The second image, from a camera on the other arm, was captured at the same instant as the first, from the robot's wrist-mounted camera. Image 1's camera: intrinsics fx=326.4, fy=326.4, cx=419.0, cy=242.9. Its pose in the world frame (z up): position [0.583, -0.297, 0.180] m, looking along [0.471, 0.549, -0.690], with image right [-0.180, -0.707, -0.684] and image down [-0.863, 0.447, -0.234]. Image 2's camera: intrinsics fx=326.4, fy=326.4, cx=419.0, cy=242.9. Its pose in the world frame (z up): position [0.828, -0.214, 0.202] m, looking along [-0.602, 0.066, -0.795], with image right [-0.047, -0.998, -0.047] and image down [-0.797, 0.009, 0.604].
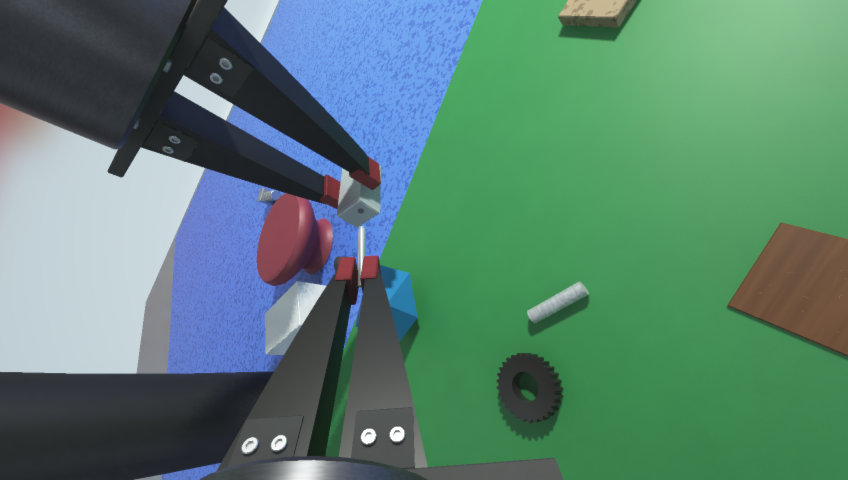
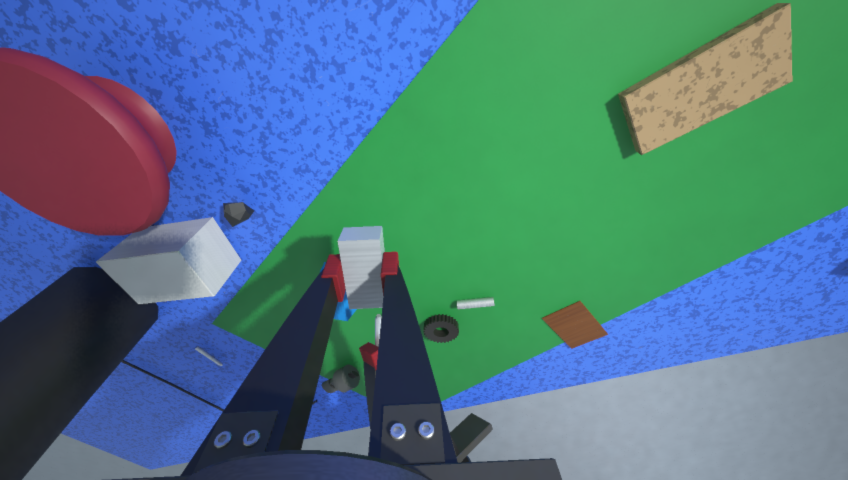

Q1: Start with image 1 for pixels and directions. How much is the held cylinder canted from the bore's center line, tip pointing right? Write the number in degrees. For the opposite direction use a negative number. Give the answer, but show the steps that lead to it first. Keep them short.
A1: Tip at (362, 226)
20 mm back along its center line: (361, 260)
If it were straight, that would be at (360, 256)
The difference has a component of 1.8 px right
At about 1.92 px/mm, that's 1.8 / 1.92 = 0.9 mm
Its back end leans asin(0.9 / 20) = 3° that way, so its tip points left
So: -3
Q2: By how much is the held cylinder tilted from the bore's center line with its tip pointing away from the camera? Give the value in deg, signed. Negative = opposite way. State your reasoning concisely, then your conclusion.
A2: Tip at (362, 226)
20 mm back along its center line: (361, 260)
If it were straight, that would be at (360, 256)
The difference has a component of 4.1 px away from the camera
At about 1.04 px/mm, that's 4.1 / 1.04 = 3.9 mm
Its back end leans asin(3.9 / 20) = 11° that way, so its tip points toward the camera
So: -11
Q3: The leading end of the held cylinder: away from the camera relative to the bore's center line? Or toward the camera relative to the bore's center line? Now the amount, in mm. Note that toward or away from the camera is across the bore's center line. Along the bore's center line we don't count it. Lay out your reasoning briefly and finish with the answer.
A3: Image 1: tip at (362, 226), bore at (361, 211)
Image 2: tip at (378, 315), bore at (376, 301)
Let g be the gap along the axis, d the offset away from image 1's camera, and s the offset to the right in image 1
s ≈ 1.1 mm
In image 1 it looks 8.8 mm out along the axis: 0.75 g + 0.66 d = 8.8
In image 2 it looks 7.9 mm out along the axis: 0.8 g - 0.45 d - 0.39 s = 7.9
Solving: g = 10.9 mm, d = 0.9 mm
So: away, 0.9 mm
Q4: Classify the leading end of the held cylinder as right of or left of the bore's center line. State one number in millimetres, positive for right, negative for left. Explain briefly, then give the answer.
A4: Tip at (362, 226), bore at (361, 211)
Gap along the axis ≈ 10.9 mm
Pushed straight in, it lands at (362, 212)
Its miss has a component of 1.9 px right
Scale that way ≈ 1.76 px/mm
Offset = 1.9 / 1.76 = 1.1 mm
So: 1.1
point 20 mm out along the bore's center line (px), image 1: (359, 238)
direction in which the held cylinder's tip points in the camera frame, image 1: [-0.07, -0.91, 0.41]
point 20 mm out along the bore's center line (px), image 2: (380, 329)
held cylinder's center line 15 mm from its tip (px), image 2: (378, 332)
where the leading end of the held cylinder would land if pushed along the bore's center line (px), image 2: (376, 300)
